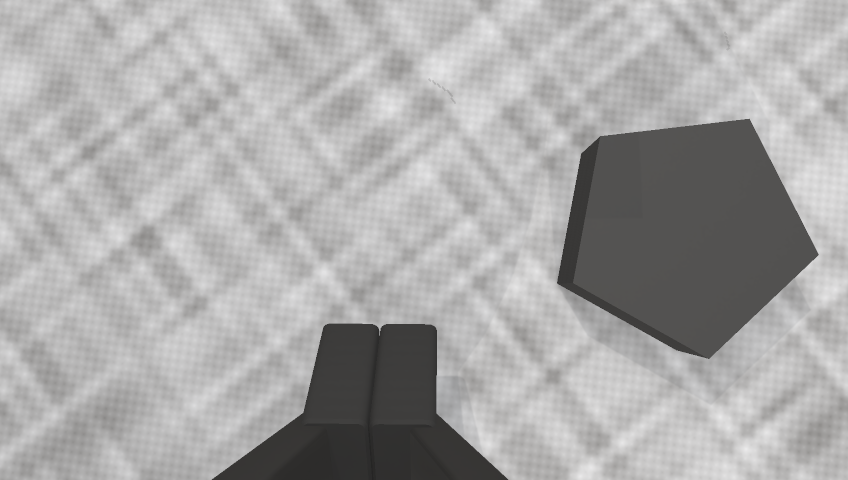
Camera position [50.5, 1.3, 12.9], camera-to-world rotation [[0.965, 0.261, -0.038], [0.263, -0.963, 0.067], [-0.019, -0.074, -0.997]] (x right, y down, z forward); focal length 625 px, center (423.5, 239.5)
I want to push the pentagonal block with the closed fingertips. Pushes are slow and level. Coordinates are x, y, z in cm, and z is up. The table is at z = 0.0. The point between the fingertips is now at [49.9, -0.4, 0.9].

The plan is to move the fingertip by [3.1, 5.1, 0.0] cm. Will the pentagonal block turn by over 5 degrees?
Yes.
